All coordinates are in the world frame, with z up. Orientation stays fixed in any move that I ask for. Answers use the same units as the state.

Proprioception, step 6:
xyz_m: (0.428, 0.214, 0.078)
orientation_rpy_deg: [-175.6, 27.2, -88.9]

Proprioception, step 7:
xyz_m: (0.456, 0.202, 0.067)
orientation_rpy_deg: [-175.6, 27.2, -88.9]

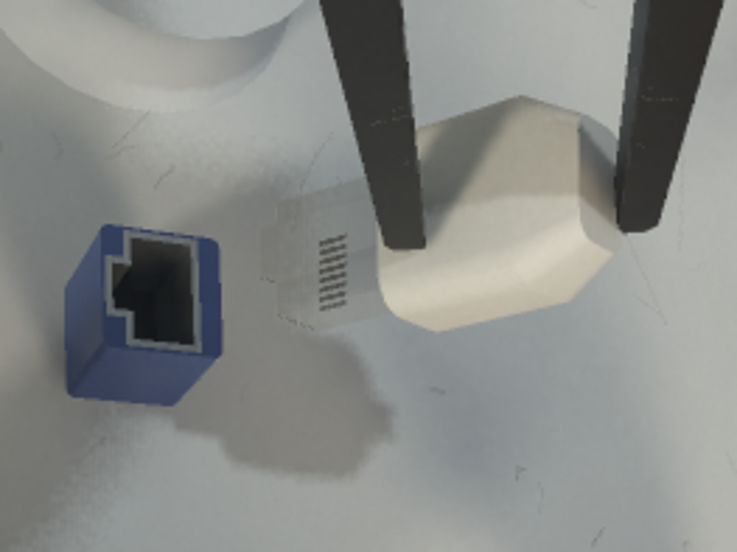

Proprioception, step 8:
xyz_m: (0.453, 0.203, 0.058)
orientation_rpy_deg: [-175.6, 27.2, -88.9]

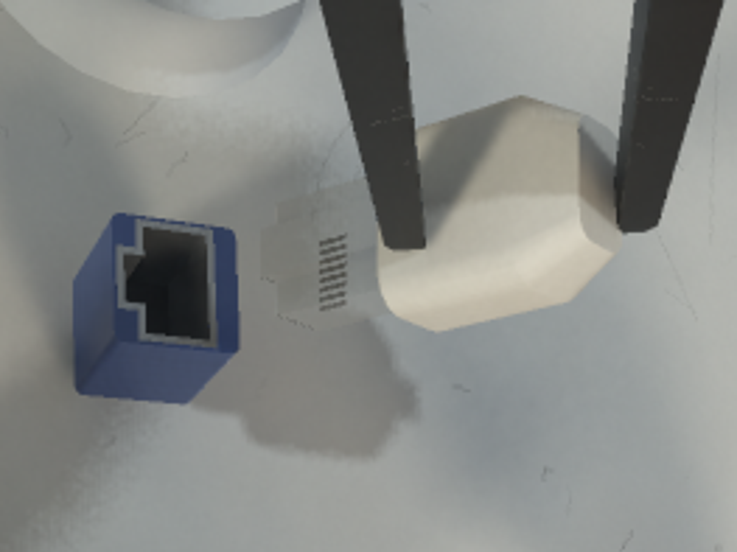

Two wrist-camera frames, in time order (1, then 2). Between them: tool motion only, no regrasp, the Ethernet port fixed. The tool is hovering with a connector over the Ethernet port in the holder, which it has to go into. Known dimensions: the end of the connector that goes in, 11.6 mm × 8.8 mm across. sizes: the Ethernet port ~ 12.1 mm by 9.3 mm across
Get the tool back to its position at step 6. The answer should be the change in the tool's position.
(-0.025, 0.011, 0.020)
